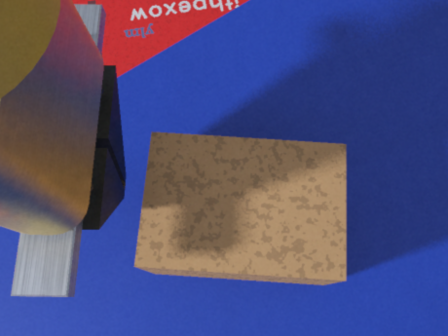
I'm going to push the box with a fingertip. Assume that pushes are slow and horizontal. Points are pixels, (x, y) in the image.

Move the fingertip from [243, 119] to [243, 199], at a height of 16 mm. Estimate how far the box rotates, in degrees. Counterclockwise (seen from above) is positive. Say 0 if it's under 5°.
0
